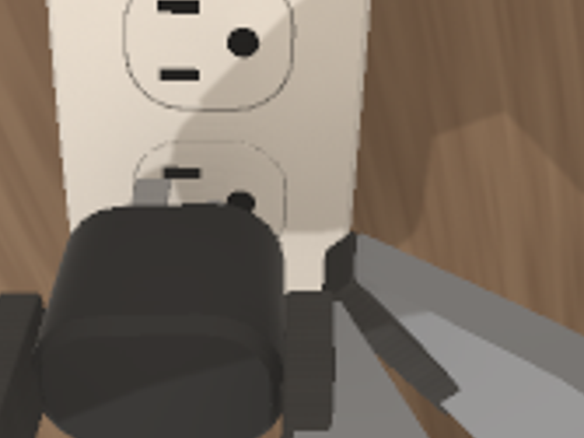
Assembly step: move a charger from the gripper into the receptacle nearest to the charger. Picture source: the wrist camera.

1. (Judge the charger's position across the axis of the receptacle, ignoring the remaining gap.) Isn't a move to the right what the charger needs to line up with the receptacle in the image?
Yes
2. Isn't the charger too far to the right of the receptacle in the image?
No
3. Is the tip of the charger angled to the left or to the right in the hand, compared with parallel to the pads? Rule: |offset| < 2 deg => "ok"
ok
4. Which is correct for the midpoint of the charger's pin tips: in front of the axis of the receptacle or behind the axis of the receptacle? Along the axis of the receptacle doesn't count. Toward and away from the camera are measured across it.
Behind
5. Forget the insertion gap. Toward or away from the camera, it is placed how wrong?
Too far away from the camera
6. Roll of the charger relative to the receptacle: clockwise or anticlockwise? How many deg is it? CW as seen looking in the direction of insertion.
2.9 deg anticlockwise
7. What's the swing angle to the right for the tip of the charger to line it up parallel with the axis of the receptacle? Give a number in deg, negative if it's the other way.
+0.8
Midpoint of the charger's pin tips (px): (184,209)
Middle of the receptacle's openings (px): (209,202)
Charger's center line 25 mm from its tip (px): (171,290)
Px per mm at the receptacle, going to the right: 5.3
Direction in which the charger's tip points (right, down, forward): [-0.02, -0.65, 0.76]
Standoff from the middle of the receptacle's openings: 0.3 mm
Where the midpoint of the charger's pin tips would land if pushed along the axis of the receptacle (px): (184,208)
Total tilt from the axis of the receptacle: 0.8 deg
